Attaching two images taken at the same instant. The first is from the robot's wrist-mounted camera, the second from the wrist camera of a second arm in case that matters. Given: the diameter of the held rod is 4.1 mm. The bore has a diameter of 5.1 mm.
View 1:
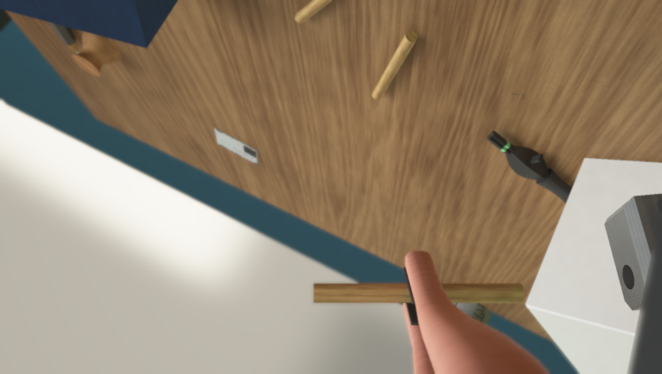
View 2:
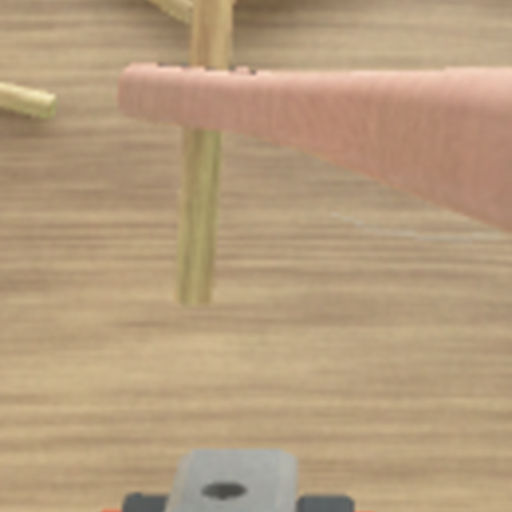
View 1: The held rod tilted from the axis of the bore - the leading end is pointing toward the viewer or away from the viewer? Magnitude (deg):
Away, 3°
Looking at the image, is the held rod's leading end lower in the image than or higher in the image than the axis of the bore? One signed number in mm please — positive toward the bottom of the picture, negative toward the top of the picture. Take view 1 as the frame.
1
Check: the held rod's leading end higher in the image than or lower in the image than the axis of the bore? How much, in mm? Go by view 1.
Lower, 1 mm
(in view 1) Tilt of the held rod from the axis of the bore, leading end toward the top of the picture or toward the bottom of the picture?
Down
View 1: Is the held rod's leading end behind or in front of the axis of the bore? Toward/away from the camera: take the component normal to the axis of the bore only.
Behind
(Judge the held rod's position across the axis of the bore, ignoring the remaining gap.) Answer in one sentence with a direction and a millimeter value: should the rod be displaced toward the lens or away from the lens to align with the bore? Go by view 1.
It should be displaced 3 mm toward the lens.
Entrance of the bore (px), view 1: [628, 277]
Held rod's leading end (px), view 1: [521, 293]
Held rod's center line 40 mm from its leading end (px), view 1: [334, 293]
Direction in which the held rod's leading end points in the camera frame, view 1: [1.00, 0.00, 0.00]
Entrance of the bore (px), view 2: [224, 490]
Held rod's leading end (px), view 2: [193, 301]
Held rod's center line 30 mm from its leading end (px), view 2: [212, 15]
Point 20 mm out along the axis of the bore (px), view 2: [220, 314]
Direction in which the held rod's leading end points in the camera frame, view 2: [-0.08, 0.94, 0.34]
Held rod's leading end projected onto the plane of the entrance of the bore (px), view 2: [197, 493]
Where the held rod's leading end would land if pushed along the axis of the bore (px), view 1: [624, 284]
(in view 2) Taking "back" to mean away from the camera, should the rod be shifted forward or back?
back
